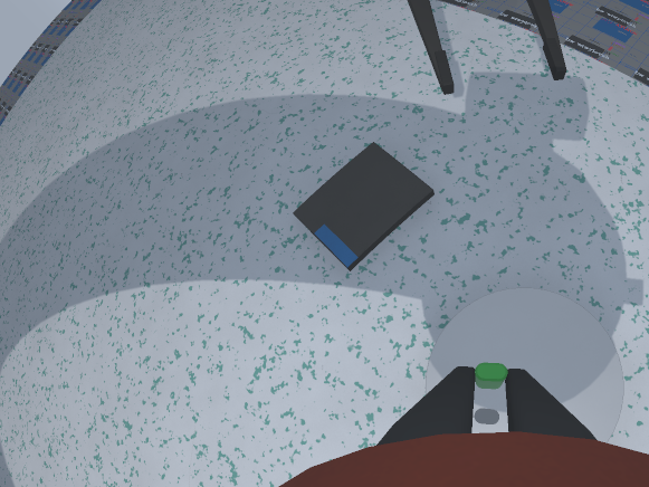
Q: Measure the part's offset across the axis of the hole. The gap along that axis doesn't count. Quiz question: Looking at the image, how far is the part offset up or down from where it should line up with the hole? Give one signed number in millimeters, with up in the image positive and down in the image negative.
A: +14 mm
